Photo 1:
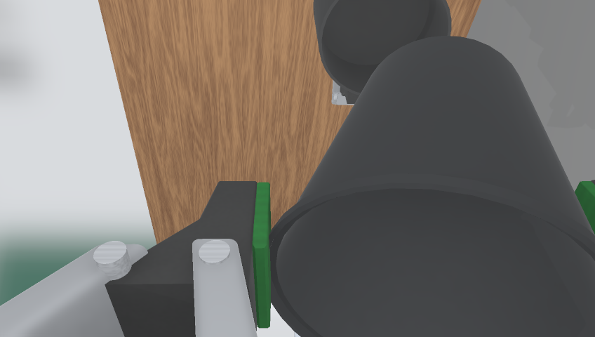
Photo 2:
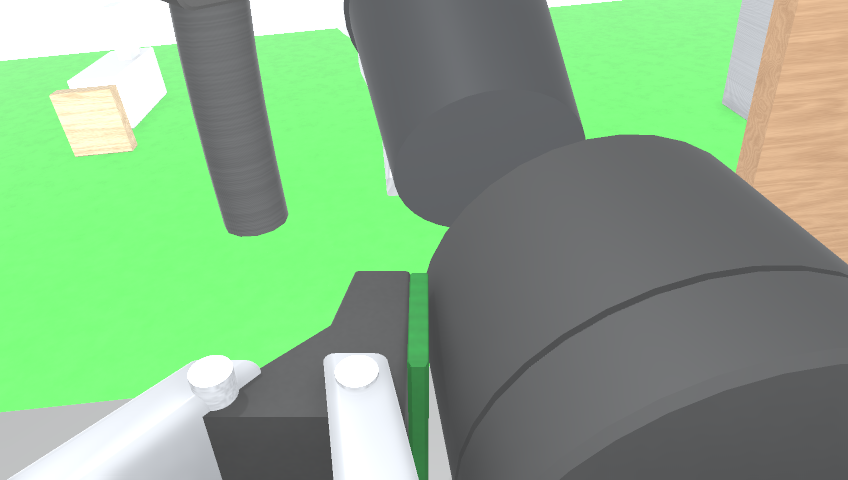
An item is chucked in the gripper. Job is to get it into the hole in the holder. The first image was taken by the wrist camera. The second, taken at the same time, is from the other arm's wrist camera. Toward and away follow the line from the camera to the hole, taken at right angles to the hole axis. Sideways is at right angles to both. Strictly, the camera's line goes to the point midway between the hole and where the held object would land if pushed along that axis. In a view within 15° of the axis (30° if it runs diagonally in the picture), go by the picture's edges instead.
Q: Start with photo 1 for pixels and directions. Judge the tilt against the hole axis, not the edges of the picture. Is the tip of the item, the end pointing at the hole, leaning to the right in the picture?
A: Yes
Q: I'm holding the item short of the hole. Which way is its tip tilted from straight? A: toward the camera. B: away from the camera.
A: B
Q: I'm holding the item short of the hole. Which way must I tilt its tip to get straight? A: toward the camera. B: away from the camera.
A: A
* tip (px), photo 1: (438, 109)
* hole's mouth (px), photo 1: (384, 40)
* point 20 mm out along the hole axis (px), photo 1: (394, 63)
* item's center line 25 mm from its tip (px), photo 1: (434, 160)
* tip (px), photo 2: (489, 167)
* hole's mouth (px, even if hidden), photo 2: (589, 293)
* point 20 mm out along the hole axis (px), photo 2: (549, 224)
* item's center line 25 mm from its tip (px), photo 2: (470, 99)
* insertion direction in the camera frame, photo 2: [0.14, 0.55, -0.82]
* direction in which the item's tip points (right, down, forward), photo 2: [0.13, 0.79, -0.60]
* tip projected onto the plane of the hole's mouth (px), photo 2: (567, 322)
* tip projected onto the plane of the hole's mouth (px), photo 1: (400, 33)
